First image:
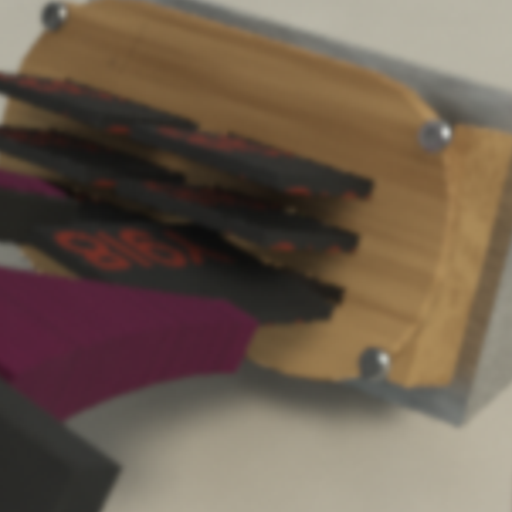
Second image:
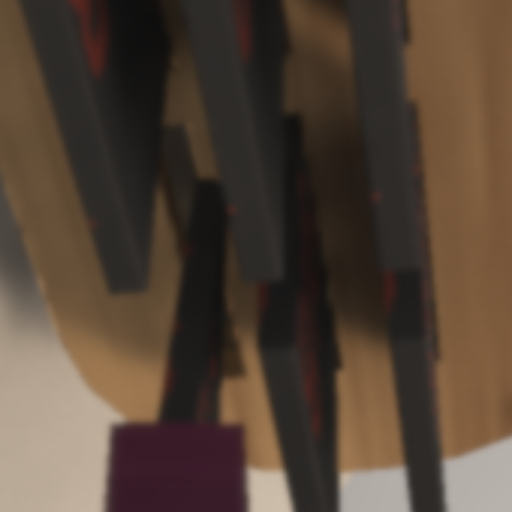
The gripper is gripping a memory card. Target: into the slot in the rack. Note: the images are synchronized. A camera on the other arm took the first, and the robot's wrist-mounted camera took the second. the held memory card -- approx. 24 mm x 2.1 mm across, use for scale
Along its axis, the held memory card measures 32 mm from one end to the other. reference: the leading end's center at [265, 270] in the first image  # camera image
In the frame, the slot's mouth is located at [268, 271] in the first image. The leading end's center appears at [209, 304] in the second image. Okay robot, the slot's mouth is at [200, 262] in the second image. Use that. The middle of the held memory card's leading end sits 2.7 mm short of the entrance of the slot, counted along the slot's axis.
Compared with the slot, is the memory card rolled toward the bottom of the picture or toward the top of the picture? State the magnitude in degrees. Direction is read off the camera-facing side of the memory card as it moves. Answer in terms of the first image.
Down, 11 deg
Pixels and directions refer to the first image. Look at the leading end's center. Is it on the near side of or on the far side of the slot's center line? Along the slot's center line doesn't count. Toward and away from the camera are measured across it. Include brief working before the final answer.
The first image: leading end at [265, 270], slot at [268, 271]
The second image: leading end at [209, 304], slot at [200, 262]
Let g be the gap along the axis, d the offset away from the first image's camera, and s the offset downward in the first image
s ≈ -0.2 mm
In the first image it looks 0.3 mm out along the axis: 0.6 g + 0.8 d = 0.3
In the second image it looks 2.8 mm out along the axis: 0.71 g - 0.63 d + 0.32 s = 2.8
Solving: g = 2.6 mm, d = -1.6 mm
Final answer: Near side
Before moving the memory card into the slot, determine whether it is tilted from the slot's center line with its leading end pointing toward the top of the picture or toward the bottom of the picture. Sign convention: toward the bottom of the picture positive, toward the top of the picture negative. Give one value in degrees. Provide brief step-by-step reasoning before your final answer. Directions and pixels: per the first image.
Leading end at [265, 270]
30 mm back along its center line: [107, 279]
If it were straight, that would be at [110, 263]
The difference has a component of 15.8 px toward the bottom of the picture
At about 8.53 px/mm, that's 15.8 / 8.53 = 1.9 mm
Its tail end leans asin(1.9 / 30) = 4° that way, so its leading end points toward the top of the picture
Final answer: -4
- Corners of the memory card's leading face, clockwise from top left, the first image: [201, 221], [337, 305], [331, 320], [196, 235]
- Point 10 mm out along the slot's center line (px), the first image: [220, 269]
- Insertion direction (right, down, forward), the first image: [0.47, 0.07, 0.88]
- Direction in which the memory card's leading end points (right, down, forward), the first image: [0.48, 0.01, 0.88]
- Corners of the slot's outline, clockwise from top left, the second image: [148, 130], [186, 126], [244, 375], [211, 378]
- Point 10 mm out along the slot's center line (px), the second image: [192, 372]
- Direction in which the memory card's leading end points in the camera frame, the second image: [0.12, -0.73, 0.68]
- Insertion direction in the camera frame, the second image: [0.05, -0.72, 0.69]
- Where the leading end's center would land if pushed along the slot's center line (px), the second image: [211, 276]
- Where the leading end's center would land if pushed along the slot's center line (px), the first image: [278, 270]
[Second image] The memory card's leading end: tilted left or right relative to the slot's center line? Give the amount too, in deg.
Right, 4 deg
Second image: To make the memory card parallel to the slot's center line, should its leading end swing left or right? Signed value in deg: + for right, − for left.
-4
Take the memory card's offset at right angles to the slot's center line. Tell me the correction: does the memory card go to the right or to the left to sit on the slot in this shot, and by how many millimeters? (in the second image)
To the left, 0.8 millimeters
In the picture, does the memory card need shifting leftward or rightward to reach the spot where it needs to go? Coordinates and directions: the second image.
It needs shifting leftward.
